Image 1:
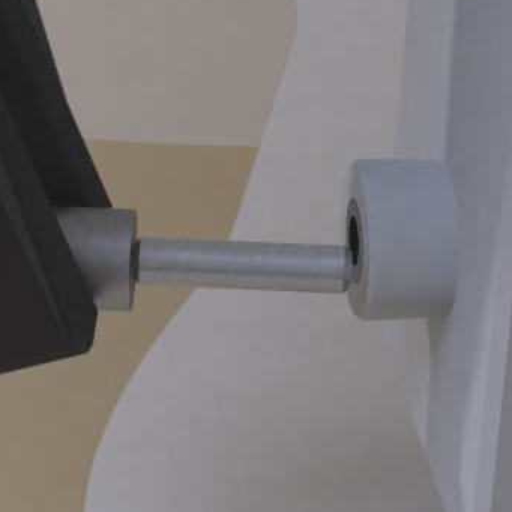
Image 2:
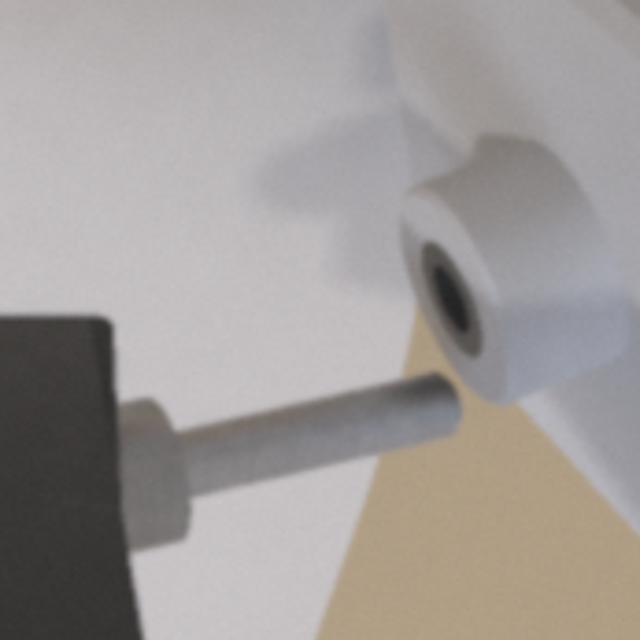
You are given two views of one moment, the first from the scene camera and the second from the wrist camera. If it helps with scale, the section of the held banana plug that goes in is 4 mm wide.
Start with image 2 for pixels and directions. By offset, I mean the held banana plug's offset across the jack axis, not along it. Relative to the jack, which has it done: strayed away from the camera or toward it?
away
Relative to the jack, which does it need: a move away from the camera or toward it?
toward
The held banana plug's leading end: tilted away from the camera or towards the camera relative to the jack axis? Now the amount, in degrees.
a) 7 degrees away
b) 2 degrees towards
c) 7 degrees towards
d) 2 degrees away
a
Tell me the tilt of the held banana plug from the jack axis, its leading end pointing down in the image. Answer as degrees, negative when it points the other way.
10
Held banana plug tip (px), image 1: (351,269)
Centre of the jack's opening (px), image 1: (354,240)
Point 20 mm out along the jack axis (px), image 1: (118,252)
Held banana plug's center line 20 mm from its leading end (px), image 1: (109,259)
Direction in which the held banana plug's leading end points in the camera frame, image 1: [0.99, 0.05, -0.11]
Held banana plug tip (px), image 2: (451,402)
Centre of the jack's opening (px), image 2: (452,299)
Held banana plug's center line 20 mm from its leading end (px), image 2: (129,477)
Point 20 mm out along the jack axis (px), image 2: (134,434)
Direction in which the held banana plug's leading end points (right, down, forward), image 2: [0.94, -0.22, 0.26]
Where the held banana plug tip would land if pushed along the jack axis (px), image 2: (473,392)
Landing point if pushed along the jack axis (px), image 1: (369,269)
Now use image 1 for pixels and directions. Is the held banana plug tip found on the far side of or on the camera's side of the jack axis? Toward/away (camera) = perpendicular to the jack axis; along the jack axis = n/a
Camera's side
